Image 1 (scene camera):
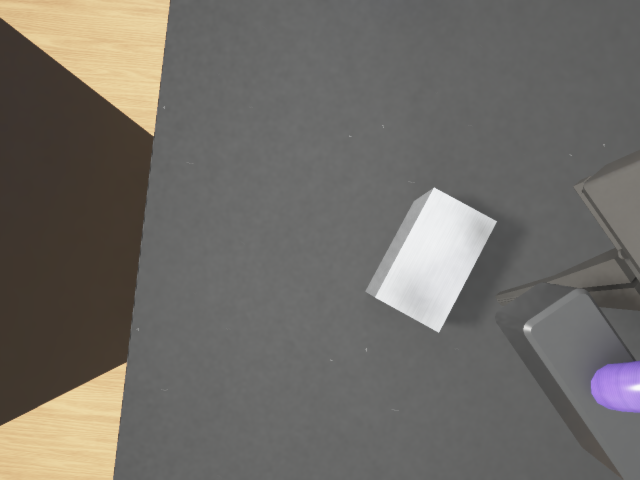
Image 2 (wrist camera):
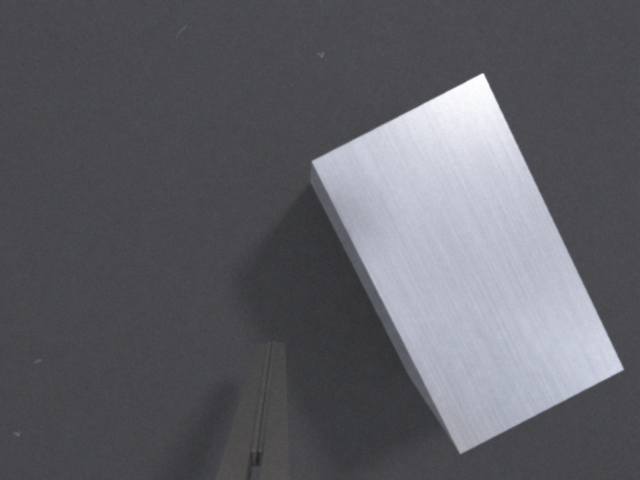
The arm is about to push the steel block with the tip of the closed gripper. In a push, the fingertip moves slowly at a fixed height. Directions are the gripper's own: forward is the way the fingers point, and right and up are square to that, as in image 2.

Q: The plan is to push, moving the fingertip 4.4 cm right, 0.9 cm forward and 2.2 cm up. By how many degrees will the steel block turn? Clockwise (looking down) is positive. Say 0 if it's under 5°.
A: 0

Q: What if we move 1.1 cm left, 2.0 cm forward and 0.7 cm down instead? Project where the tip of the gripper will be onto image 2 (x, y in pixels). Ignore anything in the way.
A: (245, 327)

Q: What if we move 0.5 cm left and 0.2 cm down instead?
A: (254, 354)

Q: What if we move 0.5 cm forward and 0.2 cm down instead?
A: (273, 341)

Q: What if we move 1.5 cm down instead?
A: (272, 384)
